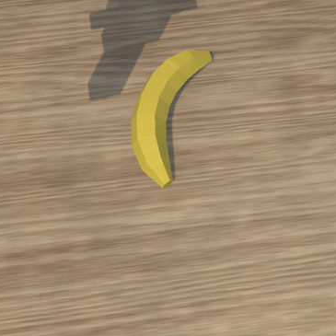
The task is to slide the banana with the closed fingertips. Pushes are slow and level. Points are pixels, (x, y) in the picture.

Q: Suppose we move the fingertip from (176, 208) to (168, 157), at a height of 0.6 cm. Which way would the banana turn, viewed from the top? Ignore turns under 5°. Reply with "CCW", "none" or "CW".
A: none

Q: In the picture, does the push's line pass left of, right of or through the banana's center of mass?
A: Through it

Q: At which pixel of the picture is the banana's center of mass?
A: (161, 105)
